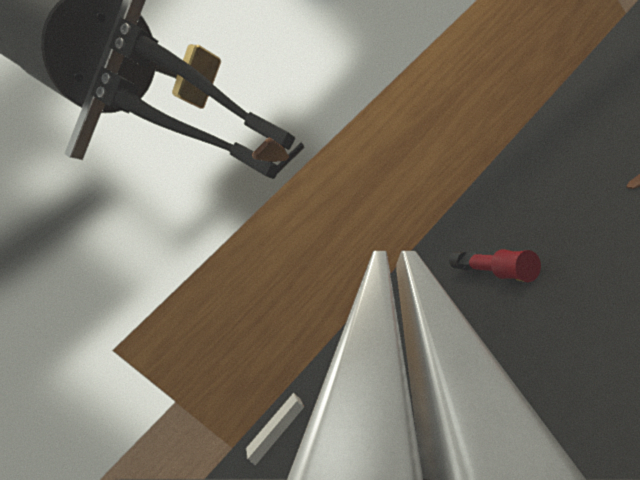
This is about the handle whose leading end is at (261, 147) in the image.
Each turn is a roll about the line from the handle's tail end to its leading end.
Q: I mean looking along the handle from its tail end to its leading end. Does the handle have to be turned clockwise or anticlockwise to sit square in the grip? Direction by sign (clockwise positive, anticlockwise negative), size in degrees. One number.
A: 18

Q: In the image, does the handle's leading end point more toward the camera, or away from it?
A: Toward
